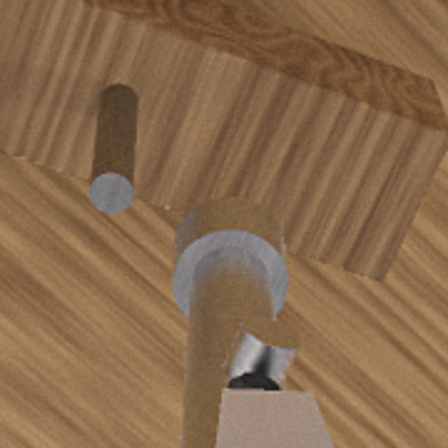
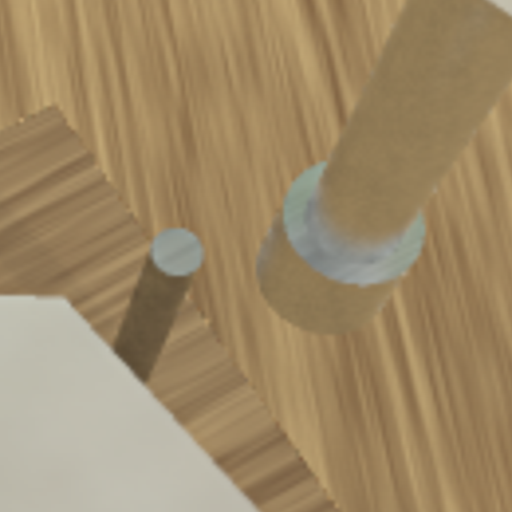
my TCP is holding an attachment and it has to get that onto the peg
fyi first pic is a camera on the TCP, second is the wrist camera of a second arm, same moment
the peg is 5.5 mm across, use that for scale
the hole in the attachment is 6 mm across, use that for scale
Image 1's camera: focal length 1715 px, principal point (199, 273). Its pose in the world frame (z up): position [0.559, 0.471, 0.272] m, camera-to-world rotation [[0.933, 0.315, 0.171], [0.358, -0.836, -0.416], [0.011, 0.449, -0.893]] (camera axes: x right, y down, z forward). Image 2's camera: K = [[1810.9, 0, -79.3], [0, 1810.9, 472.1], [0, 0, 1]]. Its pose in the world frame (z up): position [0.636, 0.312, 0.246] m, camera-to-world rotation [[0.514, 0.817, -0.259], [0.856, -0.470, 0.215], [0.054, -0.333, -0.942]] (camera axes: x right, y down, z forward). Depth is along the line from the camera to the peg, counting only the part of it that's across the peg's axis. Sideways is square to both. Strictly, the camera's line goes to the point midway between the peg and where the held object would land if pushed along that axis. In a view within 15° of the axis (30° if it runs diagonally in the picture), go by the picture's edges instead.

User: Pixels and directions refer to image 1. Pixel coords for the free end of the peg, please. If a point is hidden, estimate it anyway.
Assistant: (111, 193)

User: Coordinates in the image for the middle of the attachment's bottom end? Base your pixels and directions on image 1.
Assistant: (228, 247)

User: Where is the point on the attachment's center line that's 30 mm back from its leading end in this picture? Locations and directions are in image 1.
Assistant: (233, 363)

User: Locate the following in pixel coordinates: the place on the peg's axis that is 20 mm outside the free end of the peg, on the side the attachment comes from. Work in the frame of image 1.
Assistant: (105, 265)

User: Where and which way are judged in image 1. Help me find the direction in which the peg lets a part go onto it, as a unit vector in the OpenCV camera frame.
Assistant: [-0.01, -0.45, 0.89]

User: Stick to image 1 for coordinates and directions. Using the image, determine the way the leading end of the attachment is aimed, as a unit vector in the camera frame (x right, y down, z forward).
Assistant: [0.00, -0.41, 0.91]

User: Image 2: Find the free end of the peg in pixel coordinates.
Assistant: (177, 251)

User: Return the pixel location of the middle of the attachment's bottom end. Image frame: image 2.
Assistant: (321, 275)

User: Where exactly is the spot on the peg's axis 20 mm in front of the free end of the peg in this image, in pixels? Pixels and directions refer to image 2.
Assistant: (216, 156)

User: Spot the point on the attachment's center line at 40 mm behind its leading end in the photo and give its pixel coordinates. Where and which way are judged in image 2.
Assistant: (470, 23)

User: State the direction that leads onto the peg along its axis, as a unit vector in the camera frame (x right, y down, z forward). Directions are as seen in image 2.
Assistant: [-0.05, 0.33, 0.94]

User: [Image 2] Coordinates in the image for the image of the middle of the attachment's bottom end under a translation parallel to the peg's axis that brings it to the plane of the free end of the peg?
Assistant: (285, 335)

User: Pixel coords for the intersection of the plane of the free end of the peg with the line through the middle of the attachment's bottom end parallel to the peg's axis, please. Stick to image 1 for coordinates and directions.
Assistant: (225, 197)

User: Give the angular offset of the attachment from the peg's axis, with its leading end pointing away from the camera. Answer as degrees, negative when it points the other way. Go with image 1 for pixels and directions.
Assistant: 3

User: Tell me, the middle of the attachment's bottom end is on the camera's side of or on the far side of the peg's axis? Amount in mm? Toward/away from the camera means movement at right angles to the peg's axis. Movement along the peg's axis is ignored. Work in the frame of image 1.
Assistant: 0 mm

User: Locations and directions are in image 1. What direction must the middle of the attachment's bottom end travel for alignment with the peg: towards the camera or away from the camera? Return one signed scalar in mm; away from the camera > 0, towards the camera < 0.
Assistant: 0
